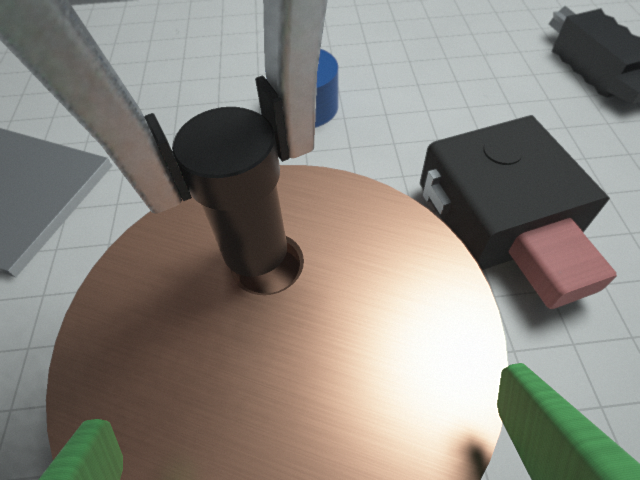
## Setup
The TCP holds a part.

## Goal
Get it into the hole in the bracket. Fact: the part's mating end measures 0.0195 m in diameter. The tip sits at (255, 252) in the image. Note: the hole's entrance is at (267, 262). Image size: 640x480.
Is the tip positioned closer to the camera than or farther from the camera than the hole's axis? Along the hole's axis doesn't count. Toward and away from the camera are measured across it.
farther
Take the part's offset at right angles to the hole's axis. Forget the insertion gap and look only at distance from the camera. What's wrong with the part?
Too far from the camera.
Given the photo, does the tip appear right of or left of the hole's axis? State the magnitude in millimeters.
2 mm left
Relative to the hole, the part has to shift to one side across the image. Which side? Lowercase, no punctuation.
right
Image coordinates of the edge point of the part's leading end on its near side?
(261, 272)
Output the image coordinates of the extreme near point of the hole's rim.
(274, 289)
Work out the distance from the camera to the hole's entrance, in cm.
13.6 cm
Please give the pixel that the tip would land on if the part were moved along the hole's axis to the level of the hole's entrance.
(256, 254)
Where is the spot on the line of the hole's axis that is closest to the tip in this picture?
(266, 259)
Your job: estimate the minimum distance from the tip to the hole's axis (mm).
4
